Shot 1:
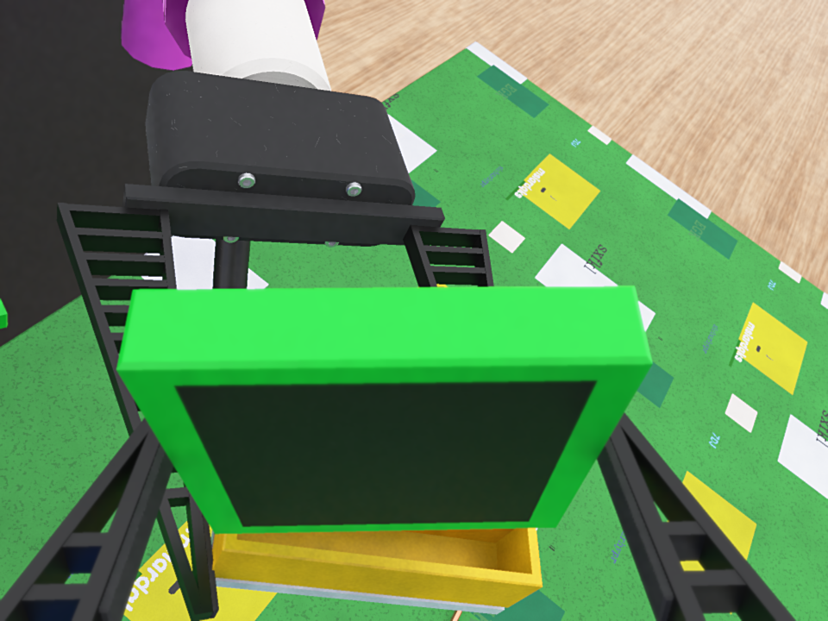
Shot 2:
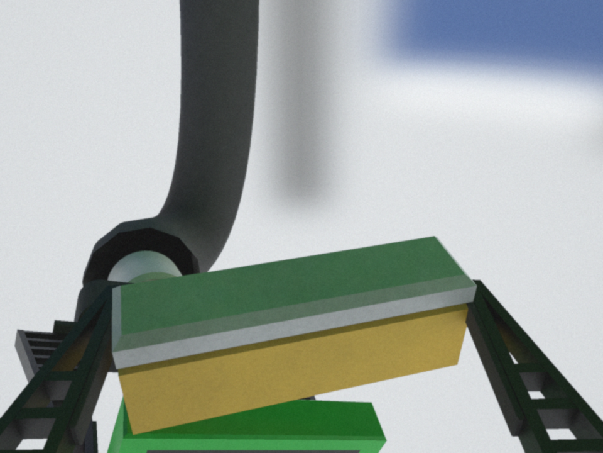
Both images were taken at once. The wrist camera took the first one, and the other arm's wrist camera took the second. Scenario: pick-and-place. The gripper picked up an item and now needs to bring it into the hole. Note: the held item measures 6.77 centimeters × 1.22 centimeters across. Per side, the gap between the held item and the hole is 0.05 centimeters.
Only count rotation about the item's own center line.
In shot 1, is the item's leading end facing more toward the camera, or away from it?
Away
